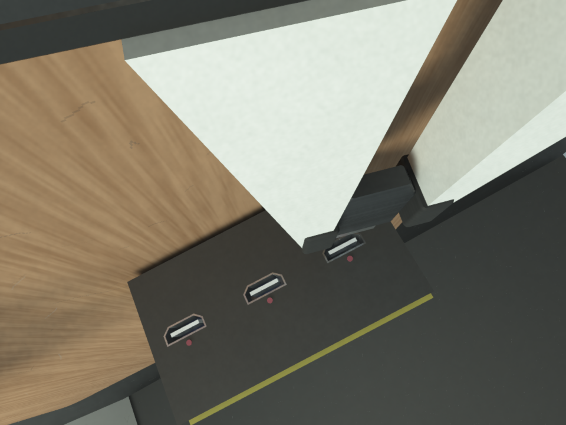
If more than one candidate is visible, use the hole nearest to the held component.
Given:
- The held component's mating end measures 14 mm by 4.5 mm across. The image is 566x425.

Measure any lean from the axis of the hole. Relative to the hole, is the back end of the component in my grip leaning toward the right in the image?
Yes
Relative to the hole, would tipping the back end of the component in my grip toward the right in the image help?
No
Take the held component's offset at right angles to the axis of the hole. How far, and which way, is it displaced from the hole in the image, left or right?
2.4 mm right
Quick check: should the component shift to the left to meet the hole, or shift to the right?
It should shift to the left.
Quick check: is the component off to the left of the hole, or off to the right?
It's off to the right.
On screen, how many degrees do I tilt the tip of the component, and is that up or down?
3°, up
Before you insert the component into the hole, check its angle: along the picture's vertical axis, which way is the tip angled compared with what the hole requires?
Down
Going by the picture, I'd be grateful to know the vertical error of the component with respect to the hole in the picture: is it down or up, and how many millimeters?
Up, 3.2 mm
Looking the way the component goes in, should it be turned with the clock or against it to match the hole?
Against it
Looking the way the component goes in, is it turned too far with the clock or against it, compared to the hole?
With it
